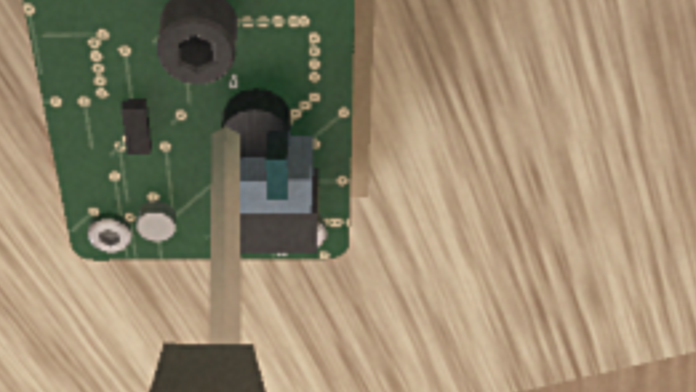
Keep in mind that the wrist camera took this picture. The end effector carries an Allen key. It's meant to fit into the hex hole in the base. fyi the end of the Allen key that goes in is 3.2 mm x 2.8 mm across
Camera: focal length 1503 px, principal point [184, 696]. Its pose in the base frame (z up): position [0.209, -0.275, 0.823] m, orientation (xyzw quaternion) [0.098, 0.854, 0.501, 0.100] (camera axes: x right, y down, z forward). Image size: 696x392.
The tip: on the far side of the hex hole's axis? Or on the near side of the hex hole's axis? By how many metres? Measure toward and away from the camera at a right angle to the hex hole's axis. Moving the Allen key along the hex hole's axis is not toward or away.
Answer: Near side, 0.0005 m
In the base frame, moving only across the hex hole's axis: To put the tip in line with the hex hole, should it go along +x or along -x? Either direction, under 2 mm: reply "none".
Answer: +x
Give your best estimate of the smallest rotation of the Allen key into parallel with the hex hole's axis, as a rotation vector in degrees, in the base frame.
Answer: [-11, 6, 0]
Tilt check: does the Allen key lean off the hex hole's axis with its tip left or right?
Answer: Left
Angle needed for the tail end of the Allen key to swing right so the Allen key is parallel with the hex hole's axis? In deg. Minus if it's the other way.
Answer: -2
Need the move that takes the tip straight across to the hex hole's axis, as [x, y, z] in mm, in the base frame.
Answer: [3.8, -0.8, 0.0]
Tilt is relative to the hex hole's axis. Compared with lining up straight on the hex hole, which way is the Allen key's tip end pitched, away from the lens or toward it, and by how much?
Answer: Away from the lens, 13°
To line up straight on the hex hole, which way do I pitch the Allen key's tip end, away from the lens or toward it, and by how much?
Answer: Toward the lens, 13°
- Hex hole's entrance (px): [195, 54]
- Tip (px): [225, 140]
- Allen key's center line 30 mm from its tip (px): [225, 315]
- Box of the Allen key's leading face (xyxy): [211, 126, 239, 154]
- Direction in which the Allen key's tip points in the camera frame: [0.02, -0.75, 0.66]
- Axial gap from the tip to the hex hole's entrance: 0.0130 m
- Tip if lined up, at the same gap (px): [187, 140]
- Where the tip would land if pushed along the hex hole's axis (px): [233, 53]
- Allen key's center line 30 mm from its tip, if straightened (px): [206, 369]
